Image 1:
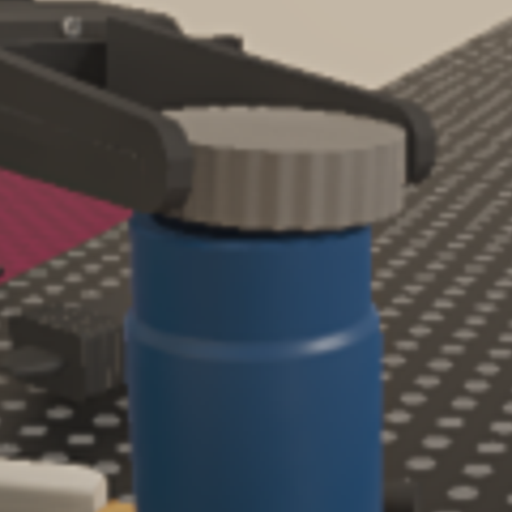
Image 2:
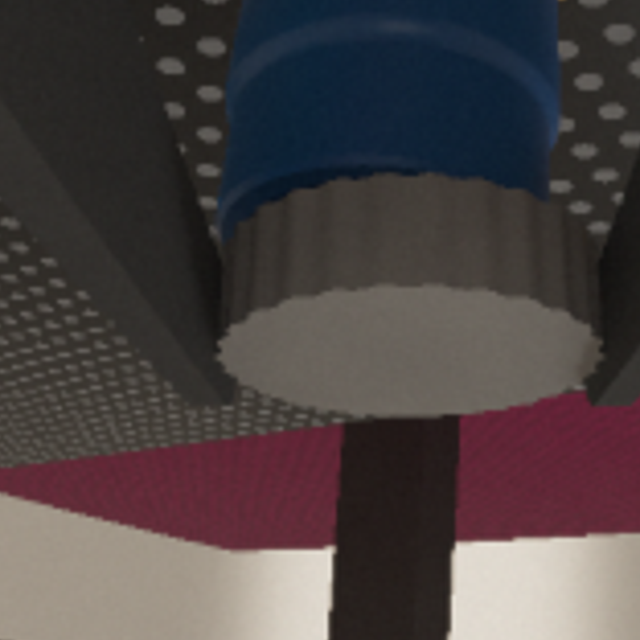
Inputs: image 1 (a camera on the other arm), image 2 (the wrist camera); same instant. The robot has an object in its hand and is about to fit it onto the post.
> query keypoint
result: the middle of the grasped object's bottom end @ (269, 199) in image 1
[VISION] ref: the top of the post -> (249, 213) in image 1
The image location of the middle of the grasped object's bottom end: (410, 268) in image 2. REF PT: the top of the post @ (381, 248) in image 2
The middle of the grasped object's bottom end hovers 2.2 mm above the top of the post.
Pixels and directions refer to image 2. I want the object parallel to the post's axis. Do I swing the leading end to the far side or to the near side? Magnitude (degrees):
0.0 degrees
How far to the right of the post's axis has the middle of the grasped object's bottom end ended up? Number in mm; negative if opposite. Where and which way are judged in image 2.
4
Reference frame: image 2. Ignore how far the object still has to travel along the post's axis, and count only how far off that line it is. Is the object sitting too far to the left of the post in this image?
No
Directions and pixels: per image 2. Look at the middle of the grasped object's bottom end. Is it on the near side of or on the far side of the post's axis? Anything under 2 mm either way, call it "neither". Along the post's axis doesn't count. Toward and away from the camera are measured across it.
neither
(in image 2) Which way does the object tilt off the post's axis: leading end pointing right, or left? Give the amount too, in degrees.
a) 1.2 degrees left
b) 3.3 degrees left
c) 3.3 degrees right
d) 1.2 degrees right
b
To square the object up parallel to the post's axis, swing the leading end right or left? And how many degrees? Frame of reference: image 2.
3.3 degrees right
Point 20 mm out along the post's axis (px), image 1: (247, 104)
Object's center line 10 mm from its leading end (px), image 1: (271, 145)
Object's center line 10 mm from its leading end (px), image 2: (410, 339)
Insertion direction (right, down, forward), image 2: [0.06, -0.95, 0.29]
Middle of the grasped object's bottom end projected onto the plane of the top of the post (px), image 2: (411, 252)
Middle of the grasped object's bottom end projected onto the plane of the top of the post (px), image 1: (269, 211)
